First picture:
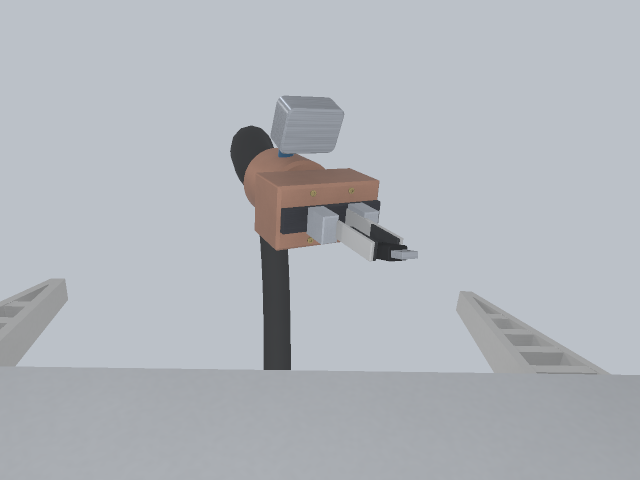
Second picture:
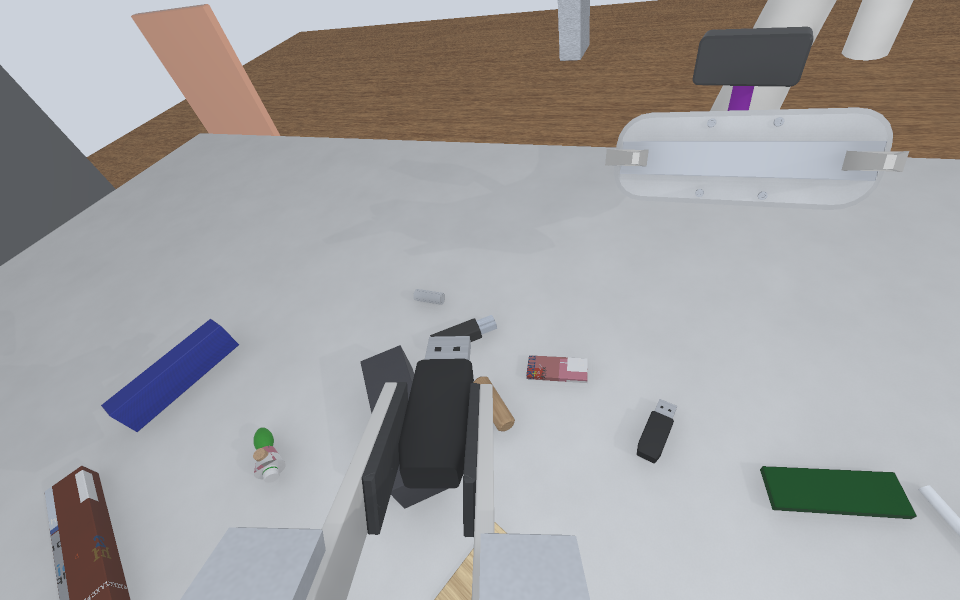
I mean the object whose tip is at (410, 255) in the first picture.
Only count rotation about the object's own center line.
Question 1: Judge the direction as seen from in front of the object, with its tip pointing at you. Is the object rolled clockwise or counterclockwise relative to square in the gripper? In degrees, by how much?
clockwise, 4°

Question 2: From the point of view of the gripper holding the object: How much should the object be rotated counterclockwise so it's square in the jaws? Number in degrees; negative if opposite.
-4

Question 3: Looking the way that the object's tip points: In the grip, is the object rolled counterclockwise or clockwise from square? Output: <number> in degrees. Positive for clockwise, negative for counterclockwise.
-4
